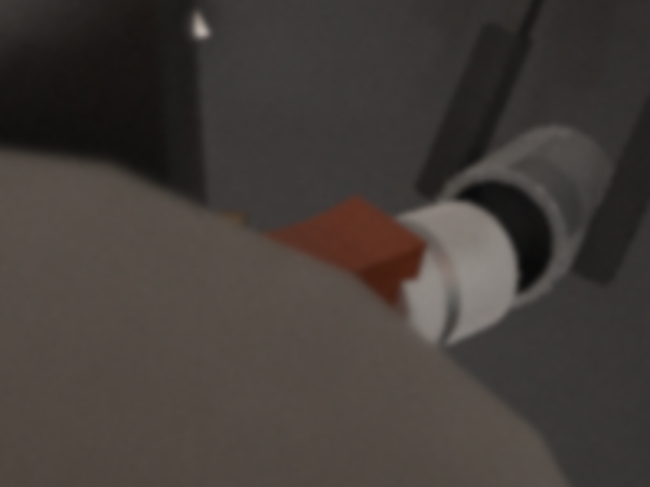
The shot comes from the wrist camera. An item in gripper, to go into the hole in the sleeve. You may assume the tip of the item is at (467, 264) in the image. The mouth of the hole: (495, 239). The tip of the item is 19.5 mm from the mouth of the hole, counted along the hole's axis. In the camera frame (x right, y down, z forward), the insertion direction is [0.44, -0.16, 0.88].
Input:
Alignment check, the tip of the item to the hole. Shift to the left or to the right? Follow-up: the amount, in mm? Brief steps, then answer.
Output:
Tip at (467, 264), hole at (495, 239)
Gap along the axis ≈ 19.5 mm
Pushed straight in, it lands at (506, 230)
Its miss has a component of 11.5 px to the right
Scale that way ≈ 5.47 px/mm
Offset = 11.5 / 5.47 = 2.1 mm
So: left, 2.1 mm

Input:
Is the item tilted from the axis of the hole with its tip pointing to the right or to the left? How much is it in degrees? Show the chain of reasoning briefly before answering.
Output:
Tip at (467, 264)
10 mm back along its center line: (424, 279)
If it were straight, that would be at (443, 284)
The difference has a component of 20.3 px to the left
At about 6.29 px/mm, that's 20.3 / 6.29 = 3.2 mm
Its back end leans asin(3.2 / 10) = 19° that way, so its tip points to the right
So: right, 19 degrees
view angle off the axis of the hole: 25 degrees
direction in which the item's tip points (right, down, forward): [0.71, -0.12, 0.70]
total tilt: 19 degrees
